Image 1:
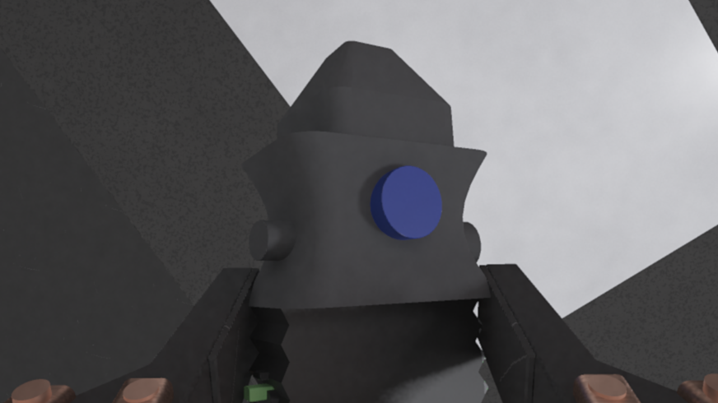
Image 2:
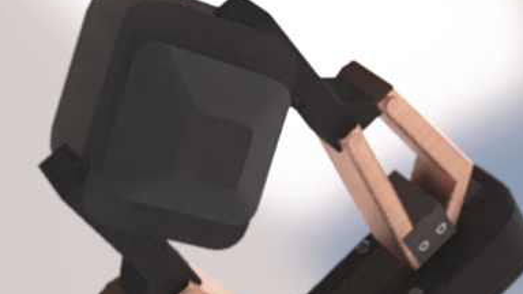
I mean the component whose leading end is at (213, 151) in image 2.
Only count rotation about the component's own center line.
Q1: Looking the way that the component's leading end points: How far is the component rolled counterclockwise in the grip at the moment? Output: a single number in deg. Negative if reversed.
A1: -30.7
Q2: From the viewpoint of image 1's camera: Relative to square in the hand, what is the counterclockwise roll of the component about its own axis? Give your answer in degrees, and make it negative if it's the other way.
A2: -30.7
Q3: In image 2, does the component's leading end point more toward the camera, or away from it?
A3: Toward
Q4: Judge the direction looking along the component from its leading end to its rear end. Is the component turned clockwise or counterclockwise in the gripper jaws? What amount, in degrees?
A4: 30.7° counterclockwise
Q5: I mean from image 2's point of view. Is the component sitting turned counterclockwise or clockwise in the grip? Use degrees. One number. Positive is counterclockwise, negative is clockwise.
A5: 30.7
